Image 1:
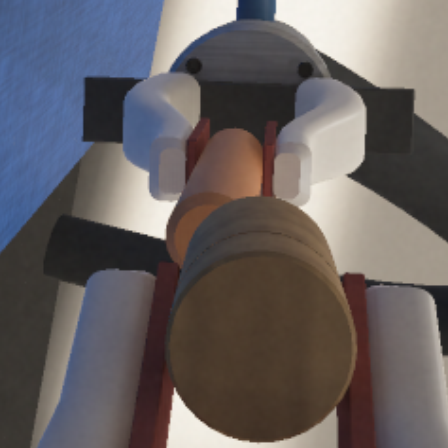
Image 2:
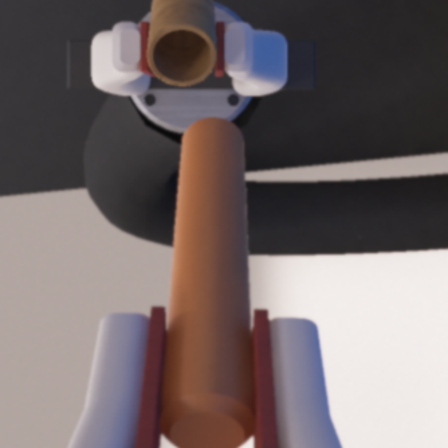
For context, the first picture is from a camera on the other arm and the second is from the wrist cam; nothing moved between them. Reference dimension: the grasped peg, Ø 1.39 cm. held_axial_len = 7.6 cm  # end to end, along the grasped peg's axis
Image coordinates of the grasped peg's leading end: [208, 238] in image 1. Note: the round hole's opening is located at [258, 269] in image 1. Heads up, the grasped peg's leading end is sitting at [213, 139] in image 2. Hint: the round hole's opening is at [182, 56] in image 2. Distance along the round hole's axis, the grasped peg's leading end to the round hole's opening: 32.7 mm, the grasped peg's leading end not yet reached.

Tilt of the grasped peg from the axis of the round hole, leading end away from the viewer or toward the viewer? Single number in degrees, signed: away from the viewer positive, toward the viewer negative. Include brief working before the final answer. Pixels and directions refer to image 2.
Leading end at [213, 139]
50 mm back along its center line: [209, 301]
If it were straight, that would be at [220, 305]
The difference has a component of 4.7 px toward the viewer
At about 4.12 px/mm, that's 4.7 / 4.12 = 1.1 mm
Its tail end leans asin(1.1 / 50) = 1° that way, so its leading end points away from the viewer
Answer: +1
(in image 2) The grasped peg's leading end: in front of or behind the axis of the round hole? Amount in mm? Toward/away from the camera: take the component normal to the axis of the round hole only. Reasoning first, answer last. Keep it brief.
Image 2: leading end at [213, 139], round hole at [182, 56]
Image 1: leading end at [208, 238], round hole at [258, 269]
Let g be the gap along the axis, d the offset away from image 2's camera, and s the offset to the right in image 2
s ≈ 7.3 mm
In image 2 it looks 18.6 mm out along the axis: 0.48 g + 0.88 d - 0.03 s = 18.6
In image 1 it looks 4.9 mm out along the axis: 0.24 g - 0.97 d + 0.08 s = 4.9
Solving: g = 32.6 mm, d = 3.6 mm
Answer: 3.6 mm behind
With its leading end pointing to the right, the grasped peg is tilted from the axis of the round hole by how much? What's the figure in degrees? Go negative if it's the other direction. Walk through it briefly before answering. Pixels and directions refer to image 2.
Leading end at [213, 139]
50 mm back along its center line: [209, 301]
If it were straight, that would be at [220, 305]
The difference has a component of 10.5 px to the left
At about 5.84 px/mm, that's 10.5 / 5.84 = 1.8 mm
Its tail end leans asin(1.8 / 50) = 2° that way, so its leading end points to the right
Answer: +2
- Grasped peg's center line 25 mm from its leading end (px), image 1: [219, 204]
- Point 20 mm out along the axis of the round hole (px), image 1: [257, 234]
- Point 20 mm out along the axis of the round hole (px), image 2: [181, 96]
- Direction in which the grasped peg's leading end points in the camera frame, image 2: [0.02, -0.52, 0.85]
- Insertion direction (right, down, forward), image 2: [-0.01, -0.54, 0.84]
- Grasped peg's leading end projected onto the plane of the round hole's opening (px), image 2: [210, 68]
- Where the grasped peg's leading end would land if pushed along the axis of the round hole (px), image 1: [198, 297]
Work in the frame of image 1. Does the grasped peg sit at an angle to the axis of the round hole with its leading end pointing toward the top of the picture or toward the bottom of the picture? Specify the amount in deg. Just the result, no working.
1° down
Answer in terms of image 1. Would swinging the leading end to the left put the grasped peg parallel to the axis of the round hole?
No
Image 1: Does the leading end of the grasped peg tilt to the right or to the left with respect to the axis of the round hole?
Left
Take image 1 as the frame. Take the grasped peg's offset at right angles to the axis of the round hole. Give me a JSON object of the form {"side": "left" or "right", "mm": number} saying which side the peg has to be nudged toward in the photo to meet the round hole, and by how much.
{"side": "right", "mm": 7.5}
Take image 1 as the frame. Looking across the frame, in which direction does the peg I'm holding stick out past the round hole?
To the left.
